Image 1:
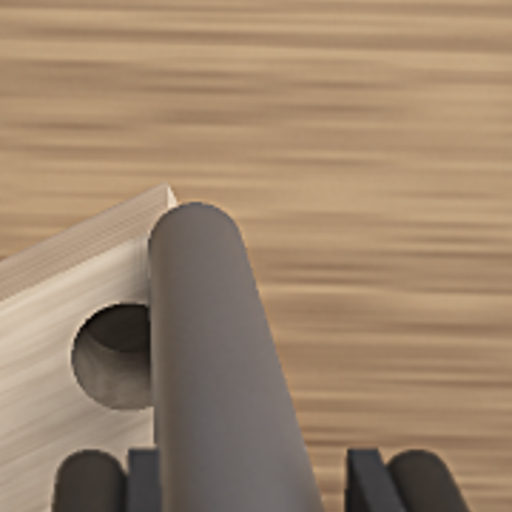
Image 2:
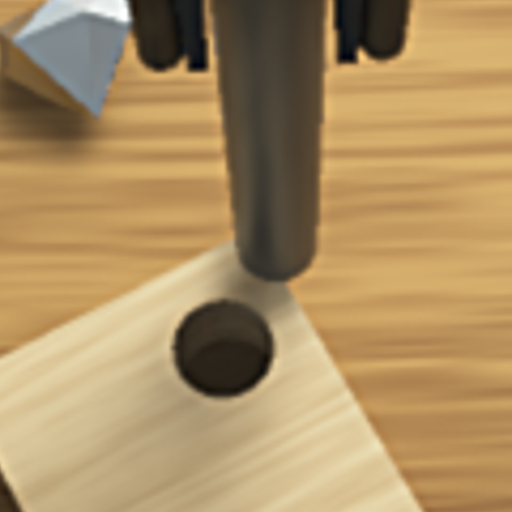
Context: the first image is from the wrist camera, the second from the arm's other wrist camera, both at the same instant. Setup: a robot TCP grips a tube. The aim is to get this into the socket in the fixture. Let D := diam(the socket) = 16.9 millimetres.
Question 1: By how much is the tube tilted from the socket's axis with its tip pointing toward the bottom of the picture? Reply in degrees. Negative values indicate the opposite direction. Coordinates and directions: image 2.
0.4
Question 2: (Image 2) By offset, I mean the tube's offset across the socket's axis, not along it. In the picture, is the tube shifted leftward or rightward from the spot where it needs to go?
It's shifted rightward.
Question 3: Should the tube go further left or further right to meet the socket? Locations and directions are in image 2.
left
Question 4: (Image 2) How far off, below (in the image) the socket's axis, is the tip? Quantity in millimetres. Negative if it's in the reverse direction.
-17.6
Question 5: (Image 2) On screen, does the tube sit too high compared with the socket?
Yes
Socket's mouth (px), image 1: (128,357)
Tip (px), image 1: (195,249)
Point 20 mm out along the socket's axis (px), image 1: (127,404)
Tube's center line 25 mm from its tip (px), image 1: (203,296)
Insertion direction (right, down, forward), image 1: [0.00, -0.28, 0.96]
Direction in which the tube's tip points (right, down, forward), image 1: [0.00, -0.27, 0.96]
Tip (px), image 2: (276,243)
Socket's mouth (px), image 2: (223,348)
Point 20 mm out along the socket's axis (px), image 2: (217,319)
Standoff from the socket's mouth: 2.3 mm
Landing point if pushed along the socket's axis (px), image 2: (276,247)
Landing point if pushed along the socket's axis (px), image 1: (194,245)
